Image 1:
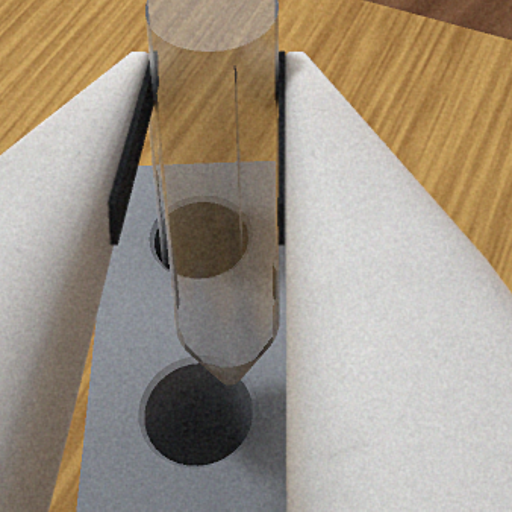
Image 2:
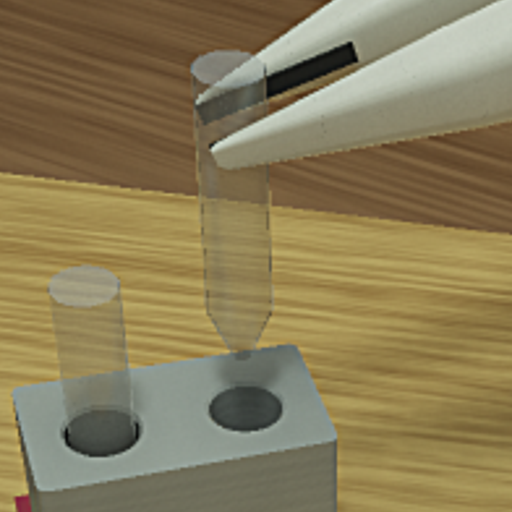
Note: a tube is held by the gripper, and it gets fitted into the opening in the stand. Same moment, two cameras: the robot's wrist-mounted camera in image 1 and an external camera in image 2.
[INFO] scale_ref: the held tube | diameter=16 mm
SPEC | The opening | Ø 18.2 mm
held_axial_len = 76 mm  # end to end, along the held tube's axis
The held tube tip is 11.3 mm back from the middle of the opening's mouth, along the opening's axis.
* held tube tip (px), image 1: x=230, y=373
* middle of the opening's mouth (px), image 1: x=198, y=409
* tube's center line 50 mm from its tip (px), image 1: x=219, y=158
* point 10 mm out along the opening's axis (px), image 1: x=195, y=375
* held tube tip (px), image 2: x=241, y=355
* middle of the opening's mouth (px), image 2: x=245, y=406
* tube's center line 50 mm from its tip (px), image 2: x=233, y=177
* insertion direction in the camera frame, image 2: [-0.06, 0.69, 0.72]
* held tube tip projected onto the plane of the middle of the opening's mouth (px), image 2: x=243, y=392
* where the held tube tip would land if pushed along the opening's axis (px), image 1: x=232, y=412
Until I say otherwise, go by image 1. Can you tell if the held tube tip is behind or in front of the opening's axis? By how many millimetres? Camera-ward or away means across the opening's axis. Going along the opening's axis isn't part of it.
in front, 1.2 mm
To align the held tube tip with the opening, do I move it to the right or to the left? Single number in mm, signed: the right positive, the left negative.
-5.5
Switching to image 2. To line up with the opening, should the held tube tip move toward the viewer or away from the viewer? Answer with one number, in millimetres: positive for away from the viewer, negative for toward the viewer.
-5.6
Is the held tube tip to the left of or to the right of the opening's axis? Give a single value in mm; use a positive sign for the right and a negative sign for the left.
-0.4
